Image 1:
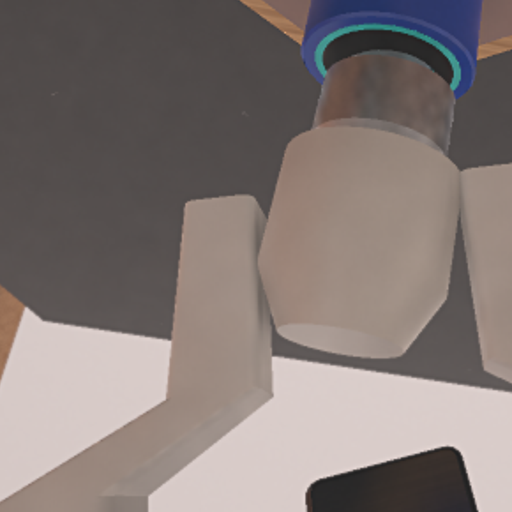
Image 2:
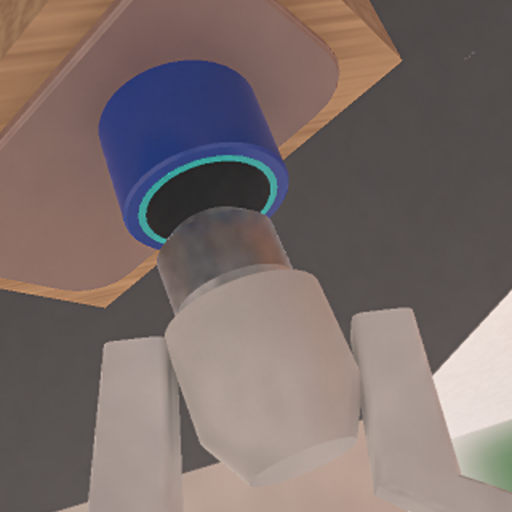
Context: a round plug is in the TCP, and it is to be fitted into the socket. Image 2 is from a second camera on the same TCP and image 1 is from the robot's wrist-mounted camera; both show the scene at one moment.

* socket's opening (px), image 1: (387, 68)
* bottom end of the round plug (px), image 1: (392, 77)
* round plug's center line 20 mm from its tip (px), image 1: (365, 215)
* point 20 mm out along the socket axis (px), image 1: (367, 202)
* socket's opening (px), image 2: (209, 204)
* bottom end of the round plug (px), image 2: (210, 233)
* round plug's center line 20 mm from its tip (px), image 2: (260, 354)
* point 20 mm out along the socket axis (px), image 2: (254, 326)
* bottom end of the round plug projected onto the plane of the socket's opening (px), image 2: (204, 217)
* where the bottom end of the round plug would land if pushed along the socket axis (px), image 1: (395, 58)
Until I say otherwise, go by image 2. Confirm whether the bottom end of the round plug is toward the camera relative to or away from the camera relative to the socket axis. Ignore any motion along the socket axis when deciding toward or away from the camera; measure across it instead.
away
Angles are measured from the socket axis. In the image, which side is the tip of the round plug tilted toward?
Left
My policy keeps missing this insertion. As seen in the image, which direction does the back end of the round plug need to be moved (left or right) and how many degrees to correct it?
Left, 2 degrees
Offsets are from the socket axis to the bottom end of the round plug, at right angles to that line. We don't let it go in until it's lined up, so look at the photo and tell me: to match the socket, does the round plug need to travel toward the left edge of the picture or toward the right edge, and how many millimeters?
Toward the right edge, 1 mm
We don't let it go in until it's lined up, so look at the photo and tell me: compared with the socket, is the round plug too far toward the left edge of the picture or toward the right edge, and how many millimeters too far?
Toward the left edge, 1 mm
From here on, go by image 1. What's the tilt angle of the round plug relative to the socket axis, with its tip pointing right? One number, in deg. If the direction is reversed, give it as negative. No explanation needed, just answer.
2
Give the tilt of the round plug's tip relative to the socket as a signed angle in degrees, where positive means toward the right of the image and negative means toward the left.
+2°
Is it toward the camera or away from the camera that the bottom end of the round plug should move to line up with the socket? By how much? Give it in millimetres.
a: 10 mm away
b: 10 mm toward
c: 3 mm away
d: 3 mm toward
c
